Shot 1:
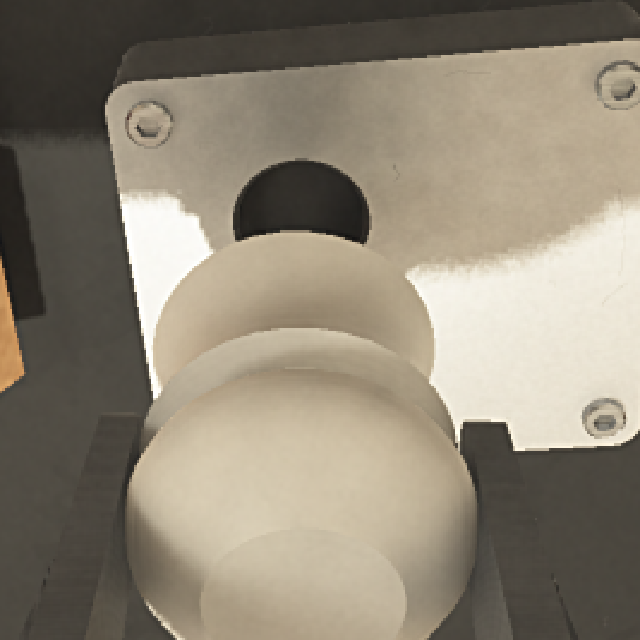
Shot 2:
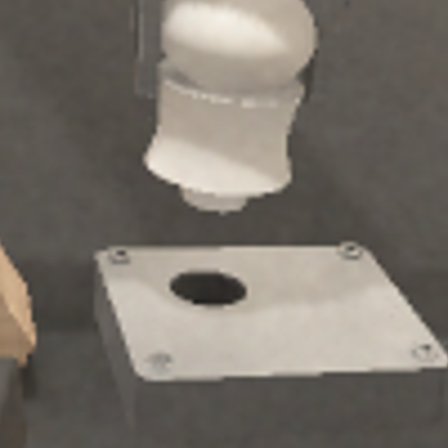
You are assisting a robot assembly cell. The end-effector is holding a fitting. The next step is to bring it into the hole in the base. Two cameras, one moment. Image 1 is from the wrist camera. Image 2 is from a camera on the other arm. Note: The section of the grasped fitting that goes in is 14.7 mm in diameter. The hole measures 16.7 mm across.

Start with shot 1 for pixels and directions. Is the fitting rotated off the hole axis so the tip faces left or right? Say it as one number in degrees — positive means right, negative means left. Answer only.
-2
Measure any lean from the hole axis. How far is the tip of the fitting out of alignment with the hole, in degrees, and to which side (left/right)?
2 degrees, left
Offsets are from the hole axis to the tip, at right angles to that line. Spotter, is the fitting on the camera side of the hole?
No
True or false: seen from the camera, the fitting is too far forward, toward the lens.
False
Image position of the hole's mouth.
[301, 222]
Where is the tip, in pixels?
[292, 320]
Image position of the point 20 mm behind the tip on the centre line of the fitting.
[295, 421]
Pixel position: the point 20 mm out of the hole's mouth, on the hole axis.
[299, 300]
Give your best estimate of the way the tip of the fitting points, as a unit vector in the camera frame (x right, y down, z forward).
[0.03, -0.52, 0.85]
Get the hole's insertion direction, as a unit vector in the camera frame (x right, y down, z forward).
[0.06, -0.52, 0.85]
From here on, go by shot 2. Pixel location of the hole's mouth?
[208, 287]
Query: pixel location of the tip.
[214, 198]
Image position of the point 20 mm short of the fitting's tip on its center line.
[225, 111]
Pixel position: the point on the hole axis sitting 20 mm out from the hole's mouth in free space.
[215, 207]
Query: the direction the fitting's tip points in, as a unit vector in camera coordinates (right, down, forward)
[-0.13, 0.84, 0.52]
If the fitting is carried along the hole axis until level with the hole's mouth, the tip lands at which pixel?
[205, 290]
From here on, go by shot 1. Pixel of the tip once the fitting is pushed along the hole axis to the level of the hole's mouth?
[294, 231]
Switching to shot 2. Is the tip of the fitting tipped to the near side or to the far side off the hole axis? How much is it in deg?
0 degrees
